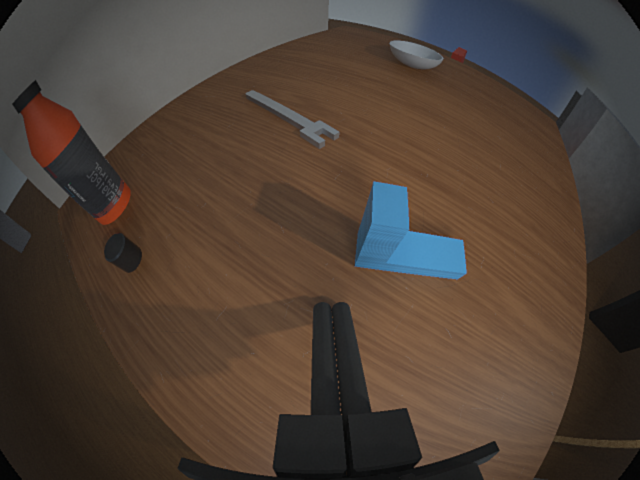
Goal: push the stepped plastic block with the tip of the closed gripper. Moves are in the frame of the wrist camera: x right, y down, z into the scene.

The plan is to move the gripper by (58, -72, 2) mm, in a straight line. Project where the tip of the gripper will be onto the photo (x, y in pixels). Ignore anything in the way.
(411, 207)

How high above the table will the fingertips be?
37 mm

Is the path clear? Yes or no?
No
